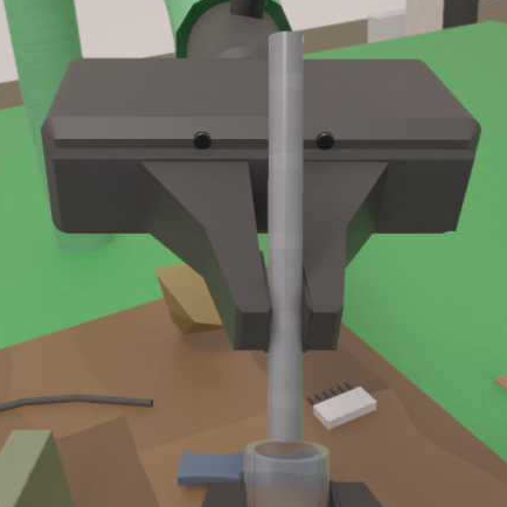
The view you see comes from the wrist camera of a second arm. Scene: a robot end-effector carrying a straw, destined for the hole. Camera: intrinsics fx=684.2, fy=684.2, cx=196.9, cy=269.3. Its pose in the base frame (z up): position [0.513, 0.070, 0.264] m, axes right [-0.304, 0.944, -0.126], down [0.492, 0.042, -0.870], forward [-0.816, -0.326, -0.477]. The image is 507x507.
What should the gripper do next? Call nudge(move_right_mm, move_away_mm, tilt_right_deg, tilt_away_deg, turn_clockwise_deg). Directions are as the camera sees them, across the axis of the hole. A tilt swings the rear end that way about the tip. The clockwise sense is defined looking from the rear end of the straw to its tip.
nudge(0.4, -1.9, 0, 0, 0)

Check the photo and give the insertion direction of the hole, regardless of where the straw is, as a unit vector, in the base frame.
[0.47, 0.03, -0.88]

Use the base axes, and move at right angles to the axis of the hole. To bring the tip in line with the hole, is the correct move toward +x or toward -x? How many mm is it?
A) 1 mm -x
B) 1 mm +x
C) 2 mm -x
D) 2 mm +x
D

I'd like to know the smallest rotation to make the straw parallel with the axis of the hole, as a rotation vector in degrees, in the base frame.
[0, 0, 0]

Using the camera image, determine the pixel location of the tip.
(284, 437)

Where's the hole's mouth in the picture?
(286, 450)

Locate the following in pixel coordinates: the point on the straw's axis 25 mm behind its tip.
(285, 323)

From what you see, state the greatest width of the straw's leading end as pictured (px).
34

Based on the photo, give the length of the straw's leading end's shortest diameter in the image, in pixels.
9

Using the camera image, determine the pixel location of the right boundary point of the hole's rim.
(319, 451)

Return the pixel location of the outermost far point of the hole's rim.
(286, 441)

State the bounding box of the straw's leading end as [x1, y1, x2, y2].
[267, 433, 301, 442]

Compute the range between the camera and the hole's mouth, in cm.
15.3 cm

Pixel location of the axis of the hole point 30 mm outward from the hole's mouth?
(287, 310)

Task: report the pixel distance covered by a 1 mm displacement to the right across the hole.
4.7

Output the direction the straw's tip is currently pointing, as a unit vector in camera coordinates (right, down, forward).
[0.00, 1.00, 0.02]

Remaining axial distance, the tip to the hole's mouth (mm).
2 mm

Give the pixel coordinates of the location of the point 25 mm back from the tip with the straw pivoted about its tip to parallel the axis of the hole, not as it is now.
(285, 323)

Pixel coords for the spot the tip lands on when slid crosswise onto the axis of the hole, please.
(286, 440)

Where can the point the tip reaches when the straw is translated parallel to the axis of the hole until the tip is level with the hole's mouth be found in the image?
(284, 447)
